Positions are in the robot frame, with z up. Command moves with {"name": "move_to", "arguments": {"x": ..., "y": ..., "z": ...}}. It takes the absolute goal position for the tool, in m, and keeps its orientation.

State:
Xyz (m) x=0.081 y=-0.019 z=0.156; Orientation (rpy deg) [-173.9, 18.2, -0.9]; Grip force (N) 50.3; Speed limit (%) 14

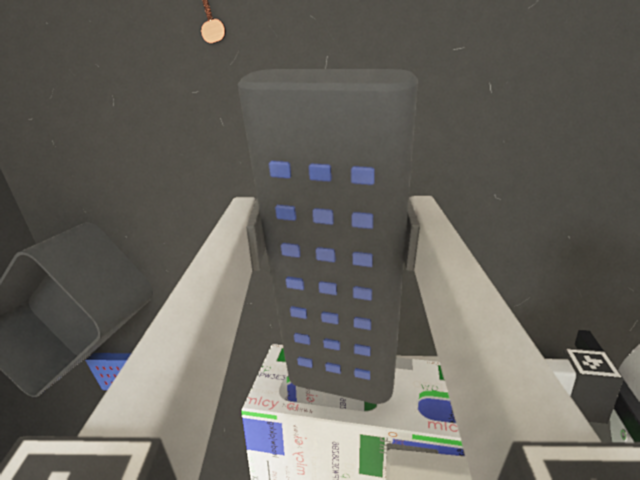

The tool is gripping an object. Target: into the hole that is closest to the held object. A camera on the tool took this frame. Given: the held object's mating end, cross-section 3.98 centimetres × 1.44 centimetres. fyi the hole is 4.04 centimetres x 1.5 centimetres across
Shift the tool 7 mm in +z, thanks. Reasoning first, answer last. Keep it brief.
Now at x=0.081 y=-0.019 z=0.156
Move by x=0.000 y=0.000 z=0.007
x: 0.081 + 0.000 = 0.081
y: -0.019 + 0.000 = -0.019
z: 0.156 + 0.007 = 0.163
=> {"name": "move_to", "arguments": {"x": 0.081, "y": -0.019, "z": 0.163}}
